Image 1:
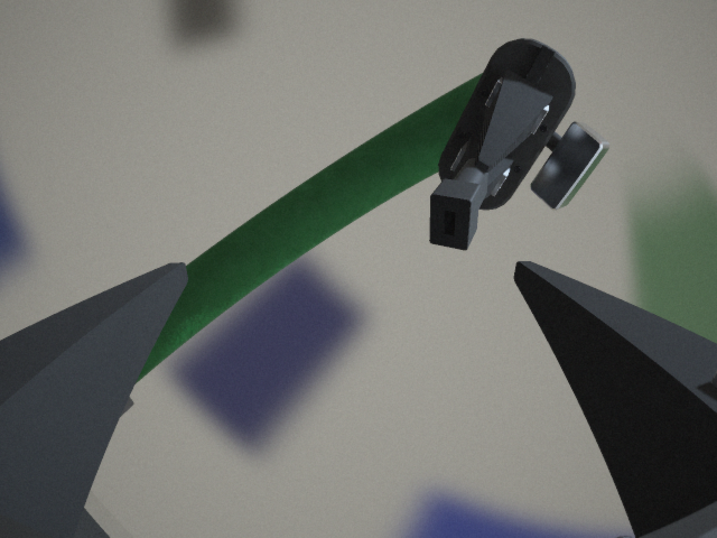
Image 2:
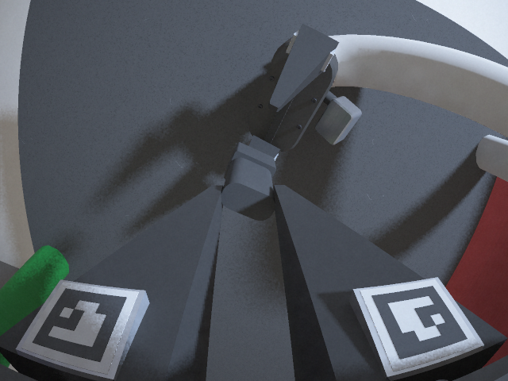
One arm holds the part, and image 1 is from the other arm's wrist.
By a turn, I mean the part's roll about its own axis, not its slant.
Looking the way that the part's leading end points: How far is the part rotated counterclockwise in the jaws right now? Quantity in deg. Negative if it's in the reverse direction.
-25
